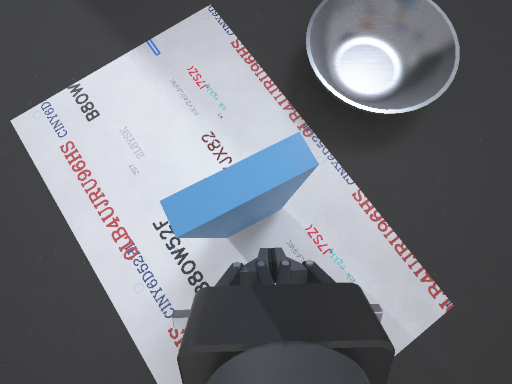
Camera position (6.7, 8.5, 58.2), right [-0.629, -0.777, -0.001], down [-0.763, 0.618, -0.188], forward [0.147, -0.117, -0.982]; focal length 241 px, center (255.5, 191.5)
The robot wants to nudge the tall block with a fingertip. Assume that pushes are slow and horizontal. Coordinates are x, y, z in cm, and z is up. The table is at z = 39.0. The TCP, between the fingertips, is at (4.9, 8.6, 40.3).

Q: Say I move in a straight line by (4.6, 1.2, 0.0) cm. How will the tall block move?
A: It slides, and turns clockwise by about 40° (seen from above).

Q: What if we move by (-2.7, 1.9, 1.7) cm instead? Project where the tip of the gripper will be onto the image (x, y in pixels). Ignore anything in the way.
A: (276, 316)

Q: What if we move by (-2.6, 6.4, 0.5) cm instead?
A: (221, 355)

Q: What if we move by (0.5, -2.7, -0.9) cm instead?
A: (293, 229)

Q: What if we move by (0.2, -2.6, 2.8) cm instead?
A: (302, 232)

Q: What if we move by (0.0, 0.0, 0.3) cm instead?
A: (271, 259)

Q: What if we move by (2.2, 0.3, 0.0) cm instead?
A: (248, 236)
